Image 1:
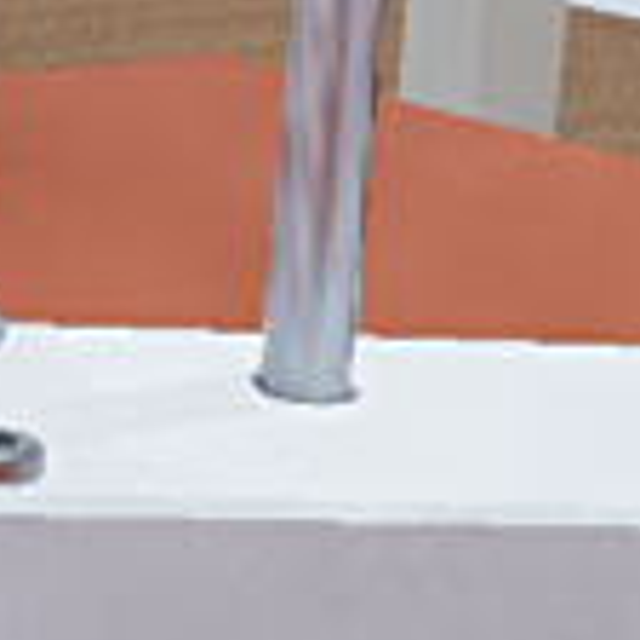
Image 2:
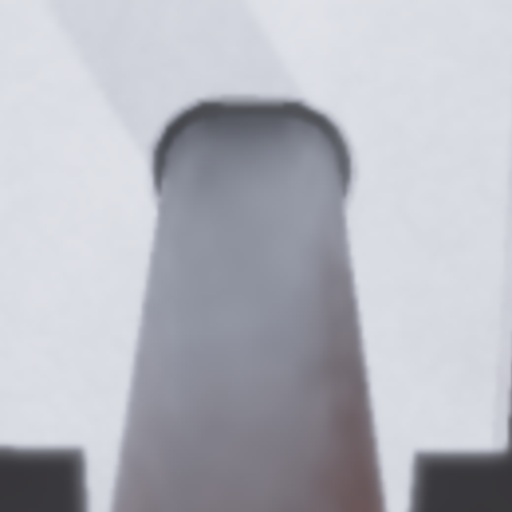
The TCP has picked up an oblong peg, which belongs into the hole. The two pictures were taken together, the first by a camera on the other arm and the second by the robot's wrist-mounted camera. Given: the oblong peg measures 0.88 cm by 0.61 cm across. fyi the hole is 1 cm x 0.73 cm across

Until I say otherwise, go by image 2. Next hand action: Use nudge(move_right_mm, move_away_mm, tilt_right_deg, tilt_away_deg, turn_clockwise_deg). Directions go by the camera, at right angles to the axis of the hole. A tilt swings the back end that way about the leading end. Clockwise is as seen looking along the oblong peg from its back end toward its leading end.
nudge(0.0, 0.0, 0, 0, 0)
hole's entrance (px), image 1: [304, 383]
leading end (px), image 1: [304, 381]
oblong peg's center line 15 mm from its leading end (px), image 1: [323, 178]
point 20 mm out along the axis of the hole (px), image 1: [329, 111]
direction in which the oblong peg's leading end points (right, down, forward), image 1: [-0.11, 0.97, 0.20]
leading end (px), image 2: [251, 173]
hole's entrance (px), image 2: [251, 172]
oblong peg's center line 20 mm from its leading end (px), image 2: [250, 334]
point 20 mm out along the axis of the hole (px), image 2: [250, 333]
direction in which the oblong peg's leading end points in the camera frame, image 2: [0.01, -0.28, 0.96]
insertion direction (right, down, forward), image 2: [0.01, -0.28, 0.96]
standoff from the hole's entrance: 0.2 mm
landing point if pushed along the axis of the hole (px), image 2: [251, 172]
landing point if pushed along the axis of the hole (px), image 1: [304, 383]
